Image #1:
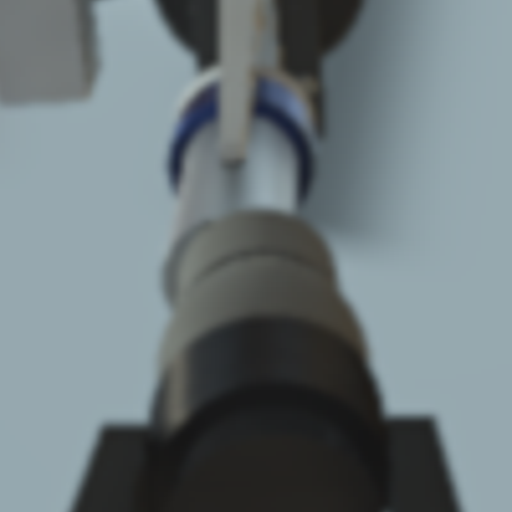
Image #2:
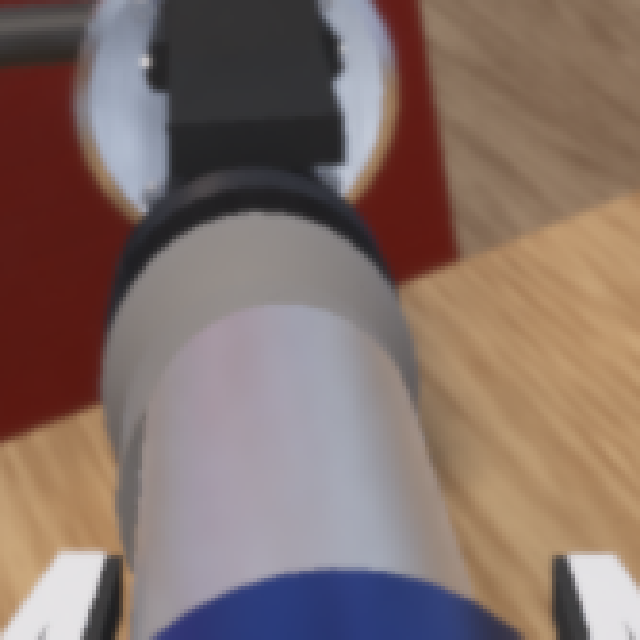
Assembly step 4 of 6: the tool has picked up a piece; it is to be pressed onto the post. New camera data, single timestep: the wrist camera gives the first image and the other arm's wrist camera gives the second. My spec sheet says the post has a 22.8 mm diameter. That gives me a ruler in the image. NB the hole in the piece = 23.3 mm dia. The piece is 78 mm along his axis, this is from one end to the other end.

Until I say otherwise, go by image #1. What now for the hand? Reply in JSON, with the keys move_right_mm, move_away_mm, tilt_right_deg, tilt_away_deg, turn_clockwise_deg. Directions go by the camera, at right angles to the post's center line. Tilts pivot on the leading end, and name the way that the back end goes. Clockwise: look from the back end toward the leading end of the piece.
{"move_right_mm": -5.2, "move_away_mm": 1.1, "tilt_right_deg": -3, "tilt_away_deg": 1, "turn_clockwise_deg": 0}
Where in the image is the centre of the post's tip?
[228, 280]
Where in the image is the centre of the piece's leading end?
[258, 281]
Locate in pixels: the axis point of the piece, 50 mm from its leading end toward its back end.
[268, 424]
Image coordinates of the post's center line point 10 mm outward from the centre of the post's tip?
[225, 304]
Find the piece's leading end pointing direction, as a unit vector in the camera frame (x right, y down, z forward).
[-0.12, -0.29, 0.95]
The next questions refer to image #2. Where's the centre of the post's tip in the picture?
[280, 441]
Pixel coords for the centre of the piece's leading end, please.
[275, 496]
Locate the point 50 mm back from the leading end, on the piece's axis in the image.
[255, 337]
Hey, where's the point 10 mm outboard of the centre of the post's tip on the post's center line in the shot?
[274, 398]
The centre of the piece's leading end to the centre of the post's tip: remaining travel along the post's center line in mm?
1.9 mm
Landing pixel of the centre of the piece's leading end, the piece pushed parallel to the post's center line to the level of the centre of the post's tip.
[276, 506]
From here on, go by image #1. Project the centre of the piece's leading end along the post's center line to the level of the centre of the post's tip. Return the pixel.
[259, 276]
